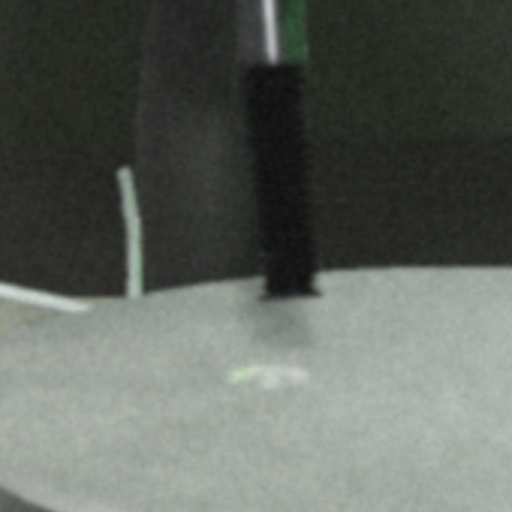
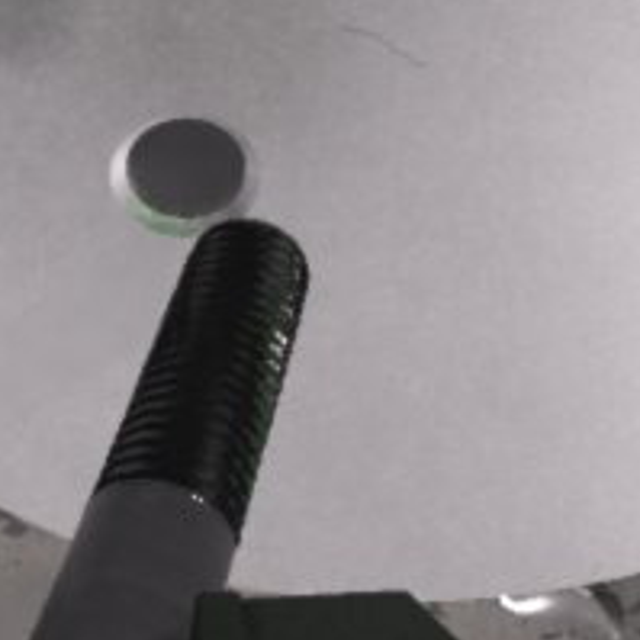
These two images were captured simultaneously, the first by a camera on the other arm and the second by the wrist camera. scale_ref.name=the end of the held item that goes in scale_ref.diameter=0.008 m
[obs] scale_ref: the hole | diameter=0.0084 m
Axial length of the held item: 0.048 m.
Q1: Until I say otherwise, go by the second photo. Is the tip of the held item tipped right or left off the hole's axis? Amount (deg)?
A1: right, 11°
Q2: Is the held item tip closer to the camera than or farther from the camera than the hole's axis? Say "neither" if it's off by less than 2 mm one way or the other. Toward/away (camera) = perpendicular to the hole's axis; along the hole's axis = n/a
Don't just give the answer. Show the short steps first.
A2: The second photo: tip at (249, 267), hole at (185, 177)
The first photo: tip at (291, 299), hole at (269, 376)
Let g be the gap along the axis, d the offset away from the second photo's camera, and s the offset to the right in the second photo
s ≈ 4.2 mm
In the second photo it looks 5.7 mm out along the axis: 0.57 g + 0.82 d - 0.03 s = 5.7
In the first photo it looks 8.4 mm out along the axis: 0.97 g - 0.16 d - 0.17 s = 8.4
Solving: g = 9.5 mm, d = 0.5 mm
=> neither
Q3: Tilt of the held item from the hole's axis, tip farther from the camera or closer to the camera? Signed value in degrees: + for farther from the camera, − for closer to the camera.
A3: 5
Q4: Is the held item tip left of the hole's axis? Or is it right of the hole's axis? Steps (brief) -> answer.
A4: Tip at (249, 267), hole at (185, 177)
Gap along the axis ≈ 9.5 mm
Pushed straight in, it lands at (246, 183)
Its miss has a component of 60.9 px right
Scale that way ≈ 14.52 px/mm
Offset = 60.9 / 14.52 = 4.2 mm
=> right
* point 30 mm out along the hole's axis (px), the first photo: (267, 101)
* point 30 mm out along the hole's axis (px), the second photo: (174, 502)
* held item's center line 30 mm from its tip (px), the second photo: (131, 612)
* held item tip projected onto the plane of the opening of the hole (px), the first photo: (291, 384)
